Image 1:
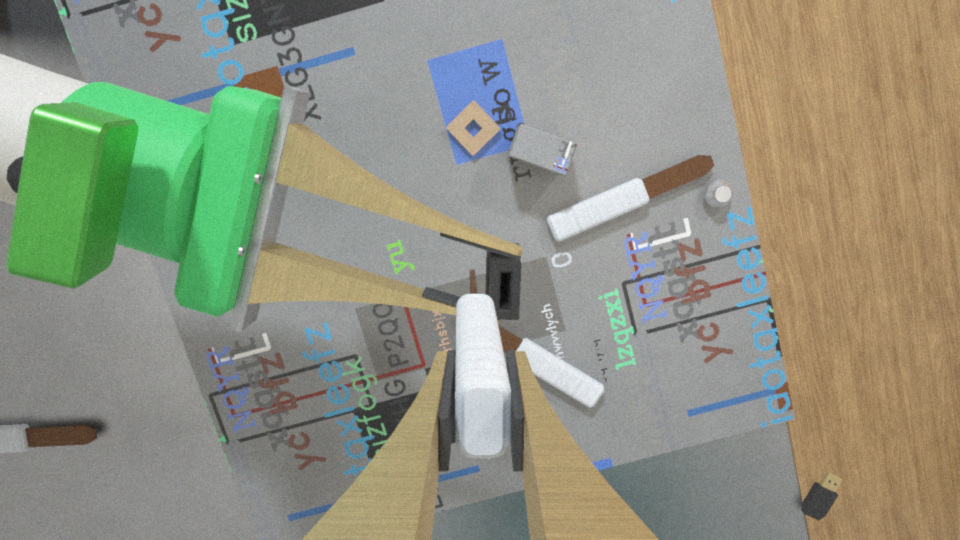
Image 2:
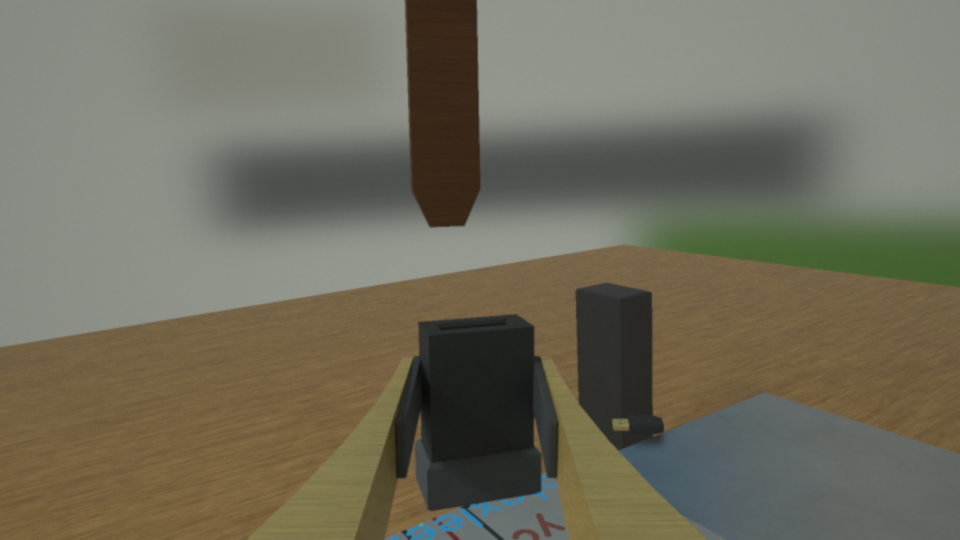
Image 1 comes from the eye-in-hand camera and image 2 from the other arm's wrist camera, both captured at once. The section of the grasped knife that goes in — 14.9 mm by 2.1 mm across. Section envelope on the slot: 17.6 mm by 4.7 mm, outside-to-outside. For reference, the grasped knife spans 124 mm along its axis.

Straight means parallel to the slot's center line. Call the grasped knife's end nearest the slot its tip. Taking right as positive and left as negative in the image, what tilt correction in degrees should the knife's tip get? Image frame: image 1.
2°
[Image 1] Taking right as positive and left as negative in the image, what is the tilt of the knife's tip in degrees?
-2°
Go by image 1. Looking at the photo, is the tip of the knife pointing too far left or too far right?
It's pointing too far left.
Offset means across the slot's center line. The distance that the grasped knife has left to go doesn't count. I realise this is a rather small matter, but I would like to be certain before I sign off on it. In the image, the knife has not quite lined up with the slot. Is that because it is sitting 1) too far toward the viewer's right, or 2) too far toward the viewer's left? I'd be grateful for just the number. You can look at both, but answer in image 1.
2
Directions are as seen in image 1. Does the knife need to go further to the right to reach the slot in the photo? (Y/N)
Y
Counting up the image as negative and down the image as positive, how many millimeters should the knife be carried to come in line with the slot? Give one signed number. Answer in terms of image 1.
+10.6 mm
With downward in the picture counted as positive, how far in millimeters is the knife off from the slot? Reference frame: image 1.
-10.6 mm
